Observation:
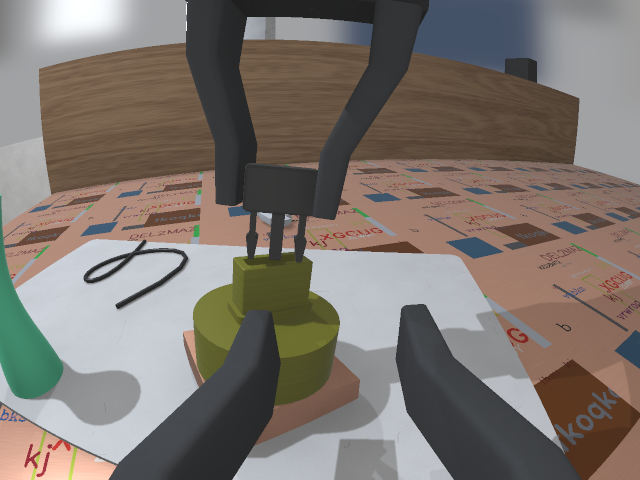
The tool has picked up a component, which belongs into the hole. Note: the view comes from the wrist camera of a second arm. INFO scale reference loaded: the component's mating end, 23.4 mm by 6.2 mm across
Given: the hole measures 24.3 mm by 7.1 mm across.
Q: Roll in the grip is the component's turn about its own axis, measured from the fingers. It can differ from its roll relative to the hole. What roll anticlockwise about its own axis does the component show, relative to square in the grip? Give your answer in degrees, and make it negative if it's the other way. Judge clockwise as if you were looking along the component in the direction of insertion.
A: 15
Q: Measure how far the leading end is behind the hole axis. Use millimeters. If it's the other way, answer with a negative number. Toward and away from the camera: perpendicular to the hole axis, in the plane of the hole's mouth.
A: -2.7
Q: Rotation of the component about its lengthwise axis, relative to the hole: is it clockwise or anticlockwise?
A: clockwise
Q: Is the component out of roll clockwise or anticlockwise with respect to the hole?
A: clockwise
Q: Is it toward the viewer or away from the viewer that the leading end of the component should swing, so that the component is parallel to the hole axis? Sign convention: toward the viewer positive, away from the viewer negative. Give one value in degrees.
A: 0
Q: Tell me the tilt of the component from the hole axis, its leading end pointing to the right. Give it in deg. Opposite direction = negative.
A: 0
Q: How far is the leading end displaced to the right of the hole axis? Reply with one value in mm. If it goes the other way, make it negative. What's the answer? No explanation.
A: 0.4
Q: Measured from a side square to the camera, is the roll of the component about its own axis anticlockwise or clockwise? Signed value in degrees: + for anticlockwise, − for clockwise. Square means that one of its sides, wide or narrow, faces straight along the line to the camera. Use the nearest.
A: 3
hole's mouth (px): (273, 259)
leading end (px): (274, 257)
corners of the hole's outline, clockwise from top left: (242, 259), (295, 253), (303, 259), (248, 265)
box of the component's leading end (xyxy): [247, 253, 301, 262]
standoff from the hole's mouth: 1.9 mm
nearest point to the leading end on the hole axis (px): (273, 255)
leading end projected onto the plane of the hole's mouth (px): (274, 262)
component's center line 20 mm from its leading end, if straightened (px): (279, 208)
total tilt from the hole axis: 0°
